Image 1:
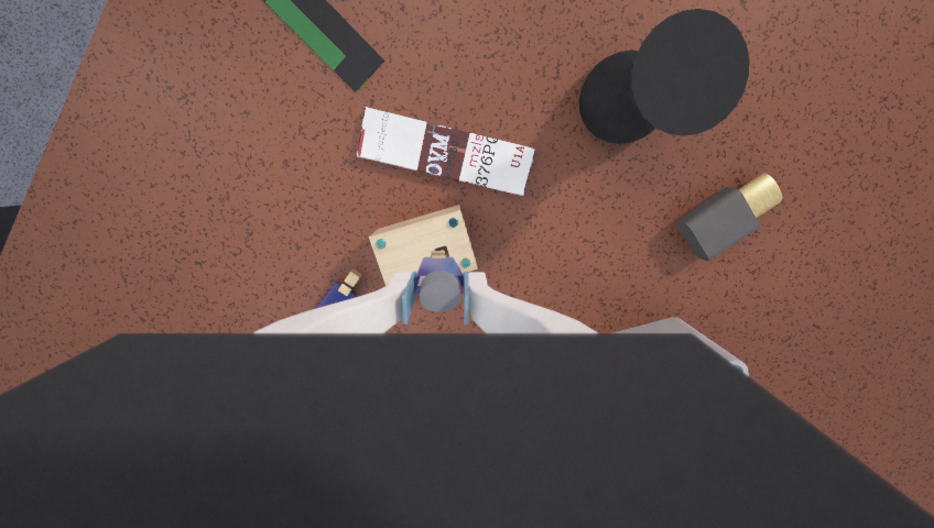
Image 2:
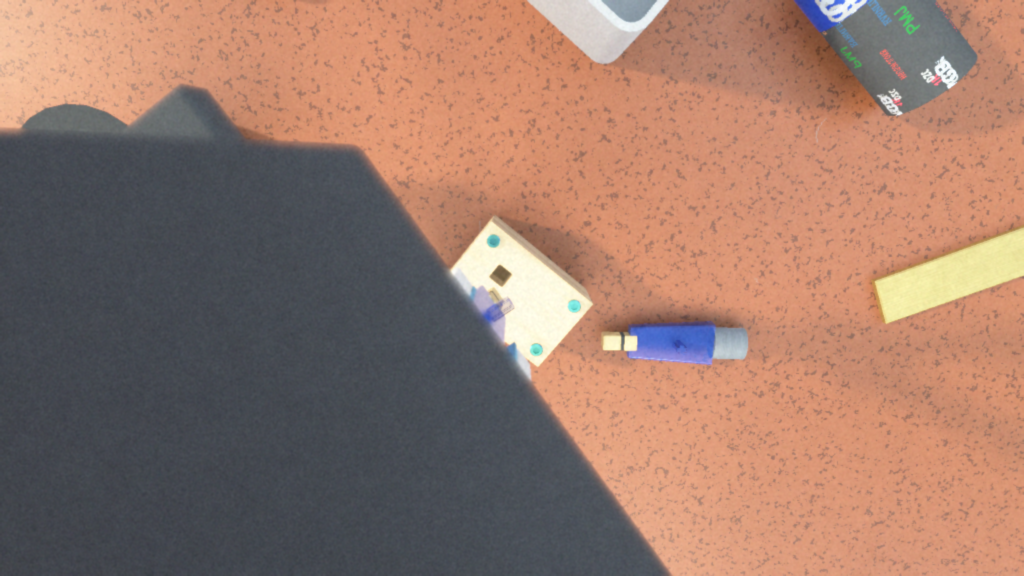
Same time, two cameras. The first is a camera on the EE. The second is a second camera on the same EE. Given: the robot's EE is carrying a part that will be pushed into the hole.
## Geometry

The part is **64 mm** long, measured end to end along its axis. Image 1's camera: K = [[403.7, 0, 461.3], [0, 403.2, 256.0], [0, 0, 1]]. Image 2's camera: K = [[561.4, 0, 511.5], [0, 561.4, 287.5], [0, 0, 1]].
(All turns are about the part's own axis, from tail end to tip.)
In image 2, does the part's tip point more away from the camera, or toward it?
Away
